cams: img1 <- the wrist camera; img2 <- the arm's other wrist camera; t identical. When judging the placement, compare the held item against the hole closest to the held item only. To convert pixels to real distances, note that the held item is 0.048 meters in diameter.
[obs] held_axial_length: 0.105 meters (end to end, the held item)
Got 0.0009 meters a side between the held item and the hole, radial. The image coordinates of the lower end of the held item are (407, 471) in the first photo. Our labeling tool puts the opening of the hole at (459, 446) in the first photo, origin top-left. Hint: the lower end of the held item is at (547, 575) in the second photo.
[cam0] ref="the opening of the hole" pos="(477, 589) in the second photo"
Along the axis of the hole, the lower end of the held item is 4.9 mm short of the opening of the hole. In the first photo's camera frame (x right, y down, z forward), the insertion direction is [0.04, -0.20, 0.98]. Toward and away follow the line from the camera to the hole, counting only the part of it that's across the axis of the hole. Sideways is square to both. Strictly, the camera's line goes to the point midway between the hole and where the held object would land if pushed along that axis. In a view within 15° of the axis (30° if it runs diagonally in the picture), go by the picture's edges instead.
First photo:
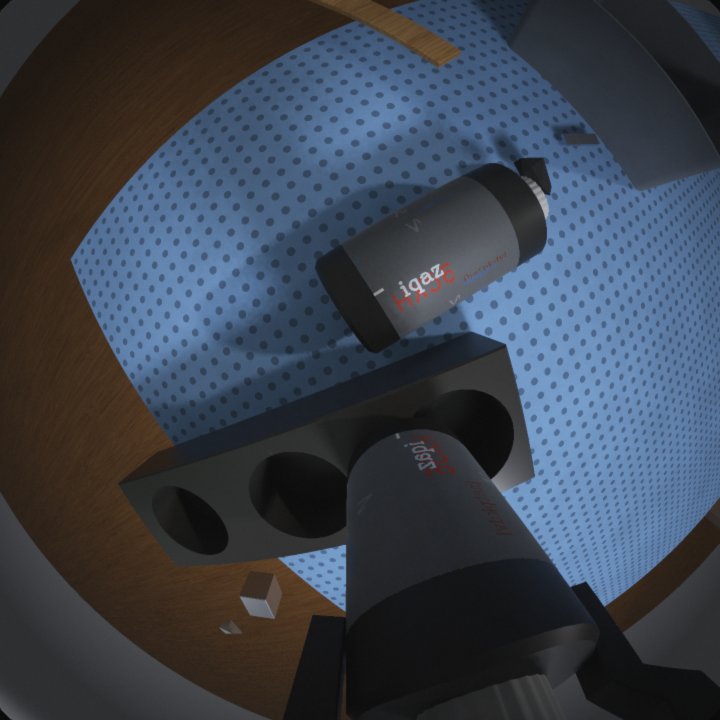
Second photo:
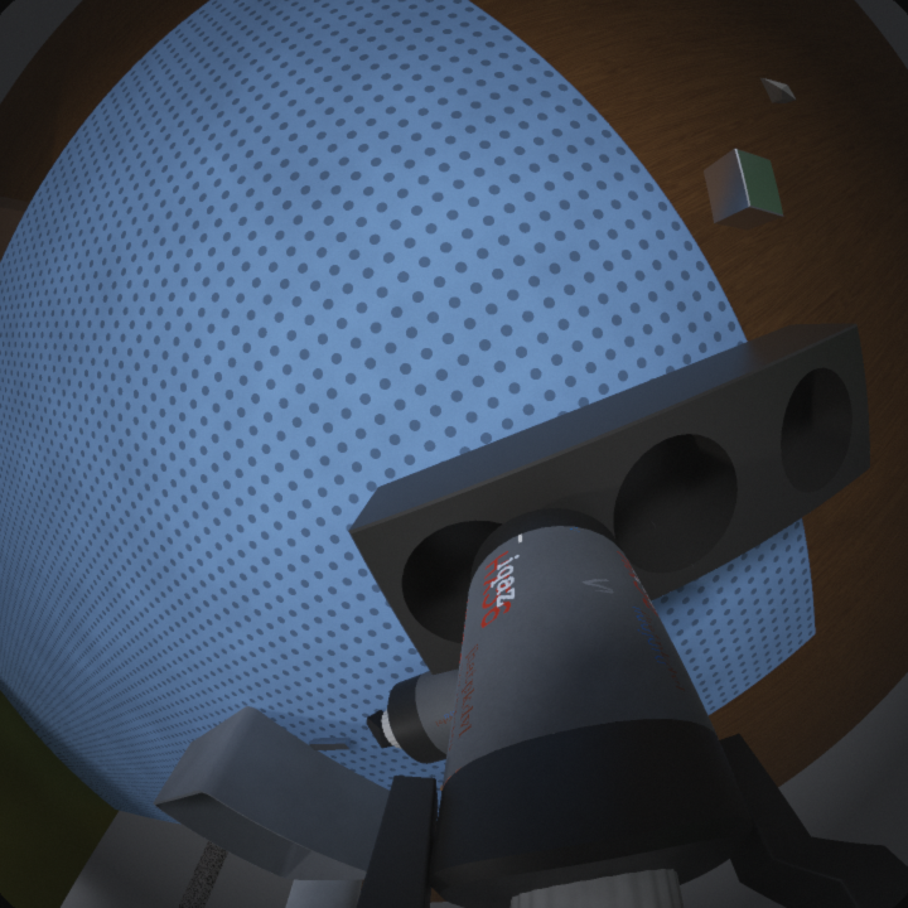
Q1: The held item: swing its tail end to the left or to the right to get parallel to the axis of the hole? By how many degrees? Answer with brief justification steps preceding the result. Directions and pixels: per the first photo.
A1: Leading end at (407, 471)
50 mm back along its center line: (437, 560)
If it were straight, that would be at (424, 564)
The difference has a component of 13.2 px to the right
At about 3.76 px/mm, that's 13.2 / 3.76 = 3.5 mm
Its tail end leans asin(3.5 / 50) = 4° that way, so its leading end points to the left
Answer: left, 4°
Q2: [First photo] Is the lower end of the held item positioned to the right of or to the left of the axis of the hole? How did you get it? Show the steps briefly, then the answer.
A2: Leading end at (407, 471), hole at (459, 446)
Gap along the axis ≈ 4.9 mm
Pushed straight in, it lands at (406, 464)
Its miss has a component of 56.4 px to the left
Scale that way ≈ 2.43 px/mm
Offset = 56.4 / 2.43 = 23.2 mm
Answer: left
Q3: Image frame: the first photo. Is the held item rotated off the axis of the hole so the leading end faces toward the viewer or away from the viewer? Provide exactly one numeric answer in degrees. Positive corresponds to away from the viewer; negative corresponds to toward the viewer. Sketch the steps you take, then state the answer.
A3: Leading end at (407, 471)
50 mm back along its center line: (437, 560)
If it were straight, that would be at (424, 564)
The difference has a component of 0.1 px away from the viewer
At about 2.29 px/mm, that's 0.1 / 2.29 = 0.0 mm
Its tail end leans asin(0.0 / 50) = 0° that way
Answer: 0
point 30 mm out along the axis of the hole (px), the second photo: (478, 649)
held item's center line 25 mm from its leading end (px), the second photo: (557, 626)
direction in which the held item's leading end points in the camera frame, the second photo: [0.10, -0.26, 0.96]
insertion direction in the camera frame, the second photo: [0.04, -0.24, 0.97]
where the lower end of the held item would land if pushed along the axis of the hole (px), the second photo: (545, 567)
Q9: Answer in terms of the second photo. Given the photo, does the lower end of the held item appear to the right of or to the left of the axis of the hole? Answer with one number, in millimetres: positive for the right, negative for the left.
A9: 23.0
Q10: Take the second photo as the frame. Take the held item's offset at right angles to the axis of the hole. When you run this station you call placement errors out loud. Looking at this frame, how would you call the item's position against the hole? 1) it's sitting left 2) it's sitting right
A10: 2
